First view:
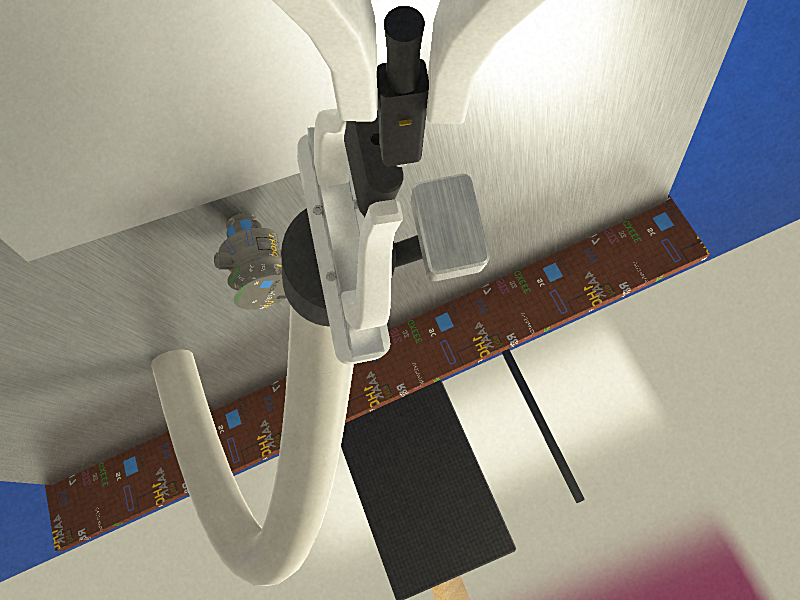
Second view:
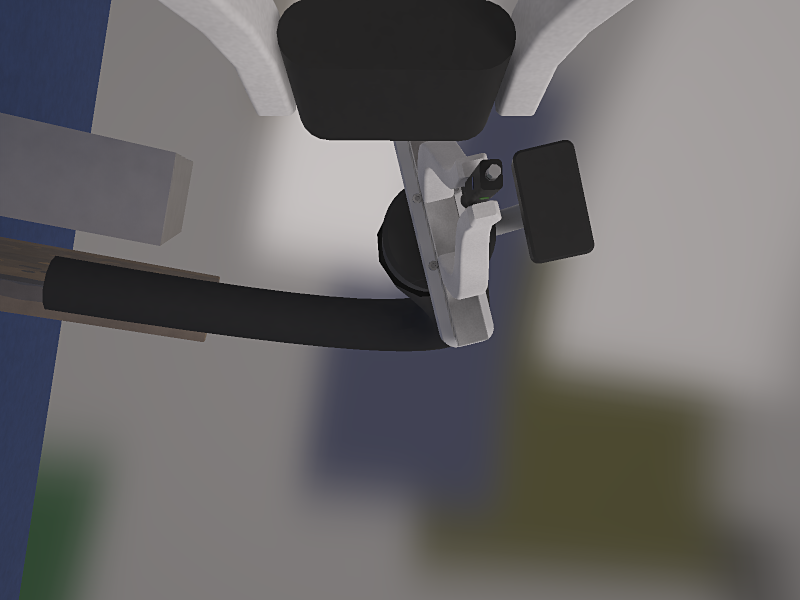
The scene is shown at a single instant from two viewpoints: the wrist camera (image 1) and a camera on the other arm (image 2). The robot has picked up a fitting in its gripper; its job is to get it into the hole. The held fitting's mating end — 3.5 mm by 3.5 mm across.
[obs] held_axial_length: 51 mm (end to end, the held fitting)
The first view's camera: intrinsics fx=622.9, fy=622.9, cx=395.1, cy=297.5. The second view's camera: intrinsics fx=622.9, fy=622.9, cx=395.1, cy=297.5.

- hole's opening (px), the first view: x=376, y=139
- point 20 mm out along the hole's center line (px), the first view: x=386, y=107
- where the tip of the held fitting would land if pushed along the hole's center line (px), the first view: x=372, y=226
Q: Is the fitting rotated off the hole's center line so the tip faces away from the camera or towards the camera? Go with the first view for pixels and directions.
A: away
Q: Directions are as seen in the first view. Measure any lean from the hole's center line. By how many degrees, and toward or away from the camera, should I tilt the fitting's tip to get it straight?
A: 4 degrees, toward the camera.
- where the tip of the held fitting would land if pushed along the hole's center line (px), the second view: x=538, y=79
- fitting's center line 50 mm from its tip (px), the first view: x=404, y=27
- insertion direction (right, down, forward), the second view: [0.02, -0.16, -0.99]
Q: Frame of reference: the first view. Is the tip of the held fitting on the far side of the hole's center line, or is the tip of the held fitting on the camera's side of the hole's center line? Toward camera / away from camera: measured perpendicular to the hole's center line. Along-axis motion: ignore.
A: camera's side
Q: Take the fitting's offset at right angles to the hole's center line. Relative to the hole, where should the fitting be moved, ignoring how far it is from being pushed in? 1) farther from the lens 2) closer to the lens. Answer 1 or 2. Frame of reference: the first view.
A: 1
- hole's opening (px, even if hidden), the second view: x=396, y=112
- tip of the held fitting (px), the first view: x=400, y=159
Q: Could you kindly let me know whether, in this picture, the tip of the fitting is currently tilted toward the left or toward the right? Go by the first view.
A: The tip is tilted toward the right.
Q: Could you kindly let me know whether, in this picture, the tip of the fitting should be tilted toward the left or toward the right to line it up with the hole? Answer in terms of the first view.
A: The tip should be tilted toward the left.
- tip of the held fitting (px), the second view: x=494, y=170
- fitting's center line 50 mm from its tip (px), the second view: x=469, y=199
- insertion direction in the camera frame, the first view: [-0.16, 0.20, 0.97]
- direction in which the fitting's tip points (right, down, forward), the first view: [0.00, 0.17, 0.99]
